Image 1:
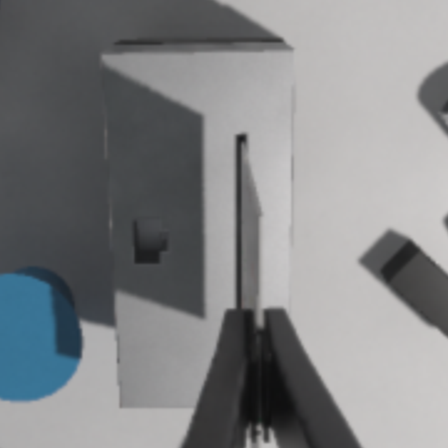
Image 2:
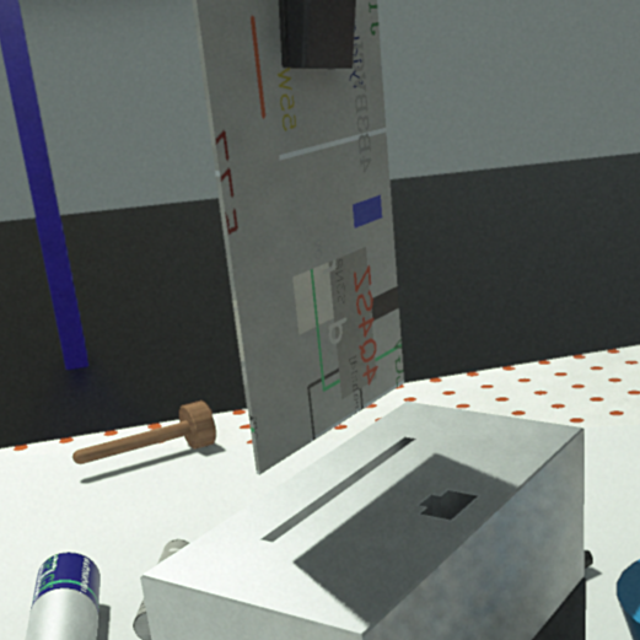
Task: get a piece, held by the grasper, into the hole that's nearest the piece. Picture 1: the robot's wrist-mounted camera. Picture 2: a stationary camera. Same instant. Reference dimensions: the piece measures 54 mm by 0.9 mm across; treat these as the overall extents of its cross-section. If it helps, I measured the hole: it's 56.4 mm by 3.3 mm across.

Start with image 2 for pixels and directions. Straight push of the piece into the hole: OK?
Yes. It's lined up and straight, so guide it straight in.
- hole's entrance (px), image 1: (241, 240)
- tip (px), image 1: (242, 249)
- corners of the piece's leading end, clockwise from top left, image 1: (240, 148), (244, 148), (244, 343), (241, 343)
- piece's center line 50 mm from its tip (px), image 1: (250, 308)
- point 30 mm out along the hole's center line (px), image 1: (244, 269)
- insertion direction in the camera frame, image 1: [0.01, -0.38, 0.93]
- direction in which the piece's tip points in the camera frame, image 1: [0.01, -0.37, 0.93]
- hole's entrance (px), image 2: (345, 484)
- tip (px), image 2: (337, 425)
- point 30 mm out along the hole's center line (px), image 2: (332, 351)
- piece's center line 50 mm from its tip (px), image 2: (313, 182)
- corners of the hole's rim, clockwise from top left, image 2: (259, 539), (404, 436), (416, 438), (272, 542)
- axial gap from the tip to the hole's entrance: 14.1 mm
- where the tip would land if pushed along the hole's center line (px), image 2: (342, 486)
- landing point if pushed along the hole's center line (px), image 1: (241, 237)
